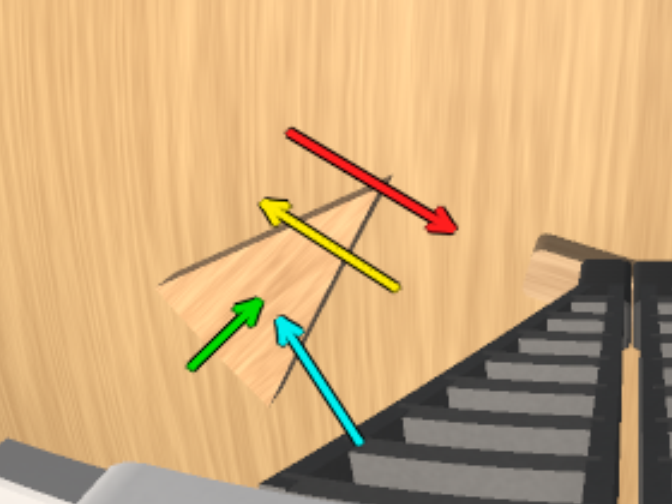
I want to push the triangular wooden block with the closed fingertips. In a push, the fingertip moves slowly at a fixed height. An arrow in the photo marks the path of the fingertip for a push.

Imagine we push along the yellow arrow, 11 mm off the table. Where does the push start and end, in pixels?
From [395, 287] to [265, 203]

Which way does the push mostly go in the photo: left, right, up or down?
left

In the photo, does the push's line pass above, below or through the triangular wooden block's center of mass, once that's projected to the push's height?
Above it

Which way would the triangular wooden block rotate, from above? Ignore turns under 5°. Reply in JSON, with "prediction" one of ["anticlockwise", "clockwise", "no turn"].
{"prediction": "anticlockwise"}
